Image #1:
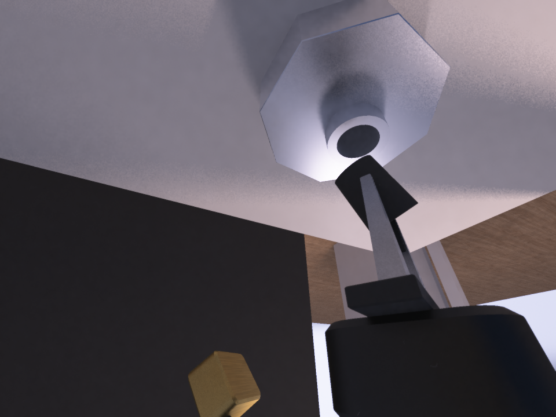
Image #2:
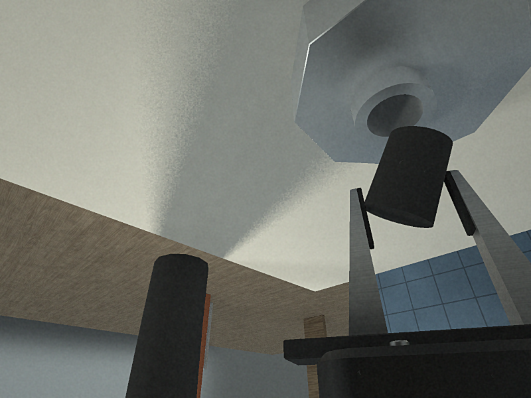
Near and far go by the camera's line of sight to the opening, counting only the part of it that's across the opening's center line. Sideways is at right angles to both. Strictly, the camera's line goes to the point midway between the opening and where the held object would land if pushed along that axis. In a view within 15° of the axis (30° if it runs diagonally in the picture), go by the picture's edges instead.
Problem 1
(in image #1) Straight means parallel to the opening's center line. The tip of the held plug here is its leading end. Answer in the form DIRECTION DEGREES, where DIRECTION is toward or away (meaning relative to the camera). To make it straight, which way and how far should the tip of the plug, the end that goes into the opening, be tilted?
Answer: away 26
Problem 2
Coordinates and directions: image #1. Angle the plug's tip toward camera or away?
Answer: away
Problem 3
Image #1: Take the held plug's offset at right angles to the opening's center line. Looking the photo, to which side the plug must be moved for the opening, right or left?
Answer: Right
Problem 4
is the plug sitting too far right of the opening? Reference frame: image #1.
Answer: no
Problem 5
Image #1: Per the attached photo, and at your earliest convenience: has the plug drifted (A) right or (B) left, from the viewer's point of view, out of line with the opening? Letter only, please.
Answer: B
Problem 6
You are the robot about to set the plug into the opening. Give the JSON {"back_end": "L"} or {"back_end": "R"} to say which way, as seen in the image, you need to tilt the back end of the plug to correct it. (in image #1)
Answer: {"back_end": "L"}
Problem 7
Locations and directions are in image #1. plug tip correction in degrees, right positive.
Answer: 22
